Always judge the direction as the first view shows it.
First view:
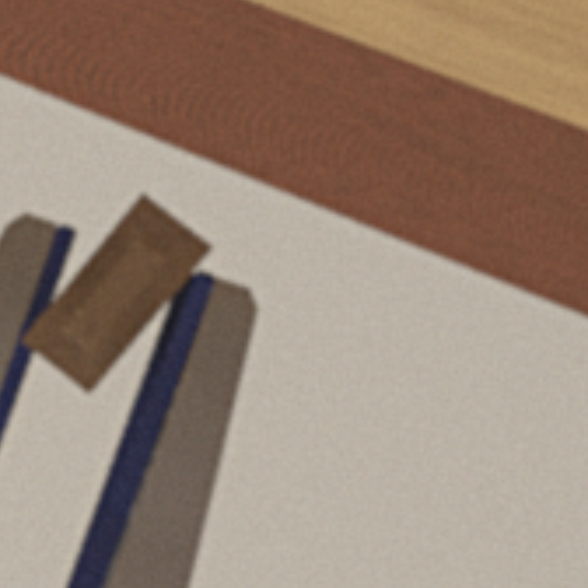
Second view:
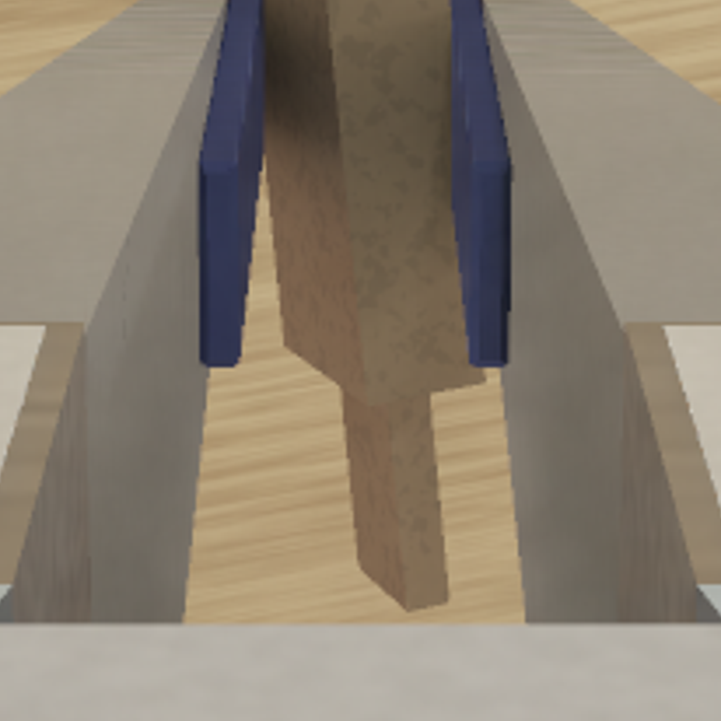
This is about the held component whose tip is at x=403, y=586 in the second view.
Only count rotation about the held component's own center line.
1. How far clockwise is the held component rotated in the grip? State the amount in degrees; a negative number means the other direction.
19.4

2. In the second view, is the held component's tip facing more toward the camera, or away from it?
away

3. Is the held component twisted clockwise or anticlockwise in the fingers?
clockwise
